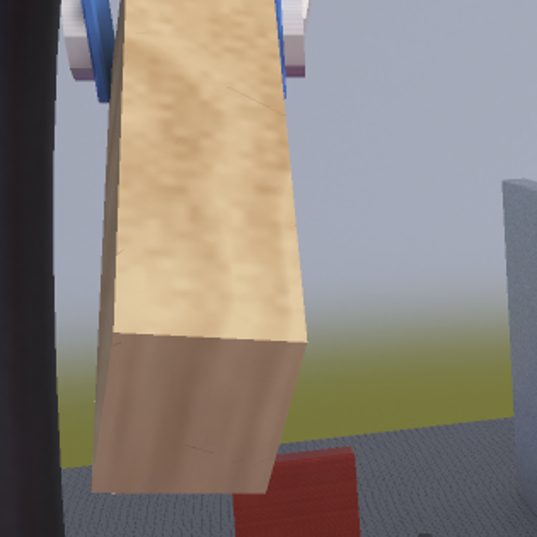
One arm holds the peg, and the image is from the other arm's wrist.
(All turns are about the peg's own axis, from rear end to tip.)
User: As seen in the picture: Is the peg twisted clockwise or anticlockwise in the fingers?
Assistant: Clockwise
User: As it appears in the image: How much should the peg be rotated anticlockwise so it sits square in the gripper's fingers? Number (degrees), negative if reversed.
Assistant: 12.2
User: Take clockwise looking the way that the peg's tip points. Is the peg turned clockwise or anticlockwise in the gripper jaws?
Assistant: Anticlockwise
